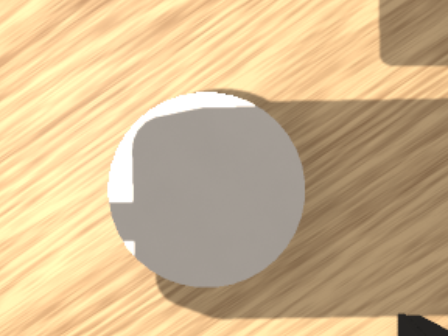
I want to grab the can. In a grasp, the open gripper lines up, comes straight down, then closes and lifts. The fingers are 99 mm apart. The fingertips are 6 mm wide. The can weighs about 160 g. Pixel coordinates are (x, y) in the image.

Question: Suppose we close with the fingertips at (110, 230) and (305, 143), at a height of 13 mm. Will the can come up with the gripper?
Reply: Yes.
